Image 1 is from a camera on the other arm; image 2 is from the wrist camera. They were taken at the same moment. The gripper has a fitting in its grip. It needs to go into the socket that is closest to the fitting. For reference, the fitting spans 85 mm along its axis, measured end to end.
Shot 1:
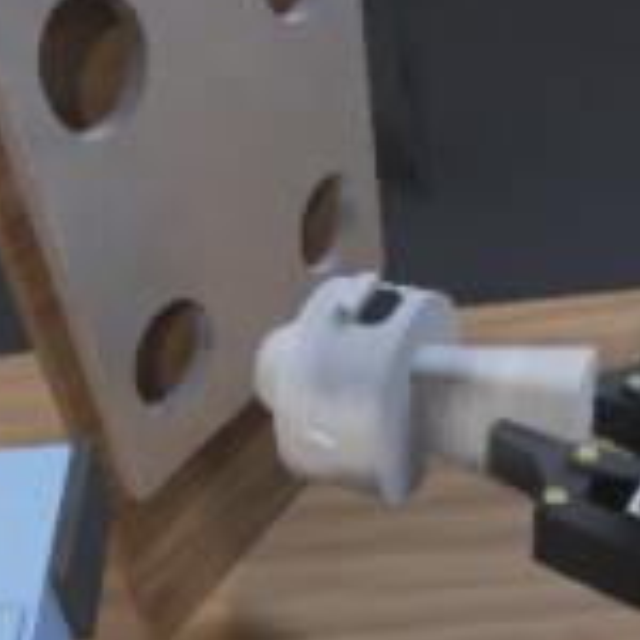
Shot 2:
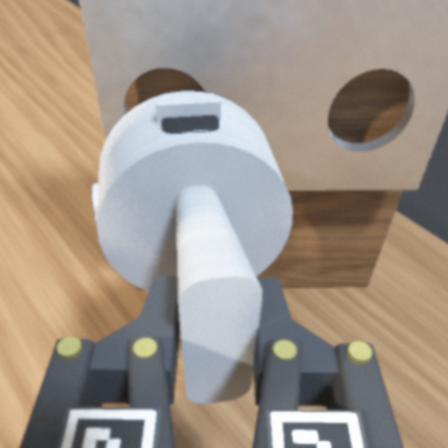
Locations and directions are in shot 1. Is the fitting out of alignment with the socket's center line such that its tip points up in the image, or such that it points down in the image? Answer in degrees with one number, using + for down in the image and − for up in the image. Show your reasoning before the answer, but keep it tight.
Tip at (273, 366)
50 mm back along its center line: (445, 405)
If it were straight, that would be at (434, 420)
The difference has a component of 18.2 px up in the image
At about 4.0 px/mm, that's 18.2 / 4.0 = 4.6 mm
Its rear end leans asin(4.6 / 50) = 5° that way, so its tip points down in the image
Answer: 5
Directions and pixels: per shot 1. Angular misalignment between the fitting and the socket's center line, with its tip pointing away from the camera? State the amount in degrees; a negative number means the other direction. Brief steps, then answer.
If it were straight, the fitting would be seen about 57° from end-on
It's seen about 62° from end-on
Its rear end leans 62 - 57 = 5° away from the camera, so its tip points toward the camera
Answer: -5
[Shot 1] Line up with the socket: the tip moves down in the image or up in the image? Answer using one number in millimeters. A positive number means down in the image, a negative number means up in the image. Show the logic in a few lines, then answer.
Tip at (273, 366), socket at (176, 355)
Gap along the axis ≈ 30.7 mm
Pushed straight in, it lands at (188, 337)
Its miss has a component of 21.3 px up in the image
Scale that way ≈ 3.48 px/mm
Offset = 21.3 / 3.48 = 6.1 mm
Answer: 6.1
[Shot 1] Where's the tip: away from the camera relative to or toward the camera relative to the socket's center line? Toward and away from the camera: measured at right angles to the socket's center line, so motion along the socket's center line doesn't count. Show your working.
Shot 1: tip at (273, 366), socket at (176, 355)
Shot 2: tip at (182, 150), socket at (167, 113)
Let g be the gap along the axis, d the offset away from shot 1's camera, and s the offset downward in shot 1
s ≈ -6.1 mm
In shot 1 it looks 25.8 mm out along the axis: 0.78 g + 0.62 d + 0.01 s = 25.8
In shot 2 it looks 6.0 mm across the axis (right is positive): 0.79 d - 0.62 s = 6.0
Solving: g = 30.9 mm, d = 2.8 mm
Answer: Away
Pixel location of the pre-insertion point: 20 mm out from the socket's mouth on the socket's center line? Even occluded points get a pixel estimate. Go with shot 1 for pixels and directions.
(230, 375)
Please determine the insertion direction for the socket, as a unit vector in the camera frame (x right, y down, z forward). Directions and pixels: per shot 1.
[-0.83, -0.28, 0.49]
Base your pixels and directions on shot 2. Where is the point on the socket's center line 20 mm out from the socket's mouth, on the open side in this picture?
(165, 139)
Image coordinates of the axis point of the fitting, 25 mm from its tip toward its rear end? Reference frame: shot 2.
(190, 193)
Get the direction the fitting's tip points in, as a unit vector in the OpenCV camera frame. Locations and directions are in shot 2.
[-0.16, -0.74, 0.65]
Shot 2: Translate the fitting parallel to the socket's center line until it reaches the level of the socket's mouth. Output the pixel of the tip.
(184, 107)
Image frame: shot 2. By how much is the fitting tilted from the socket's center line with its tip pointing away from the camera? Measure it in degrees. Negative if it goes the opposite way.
1
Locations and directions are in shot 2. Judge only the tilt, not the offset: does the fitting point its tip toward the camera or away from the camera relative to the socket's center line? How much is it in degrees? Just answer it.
Away, 1°
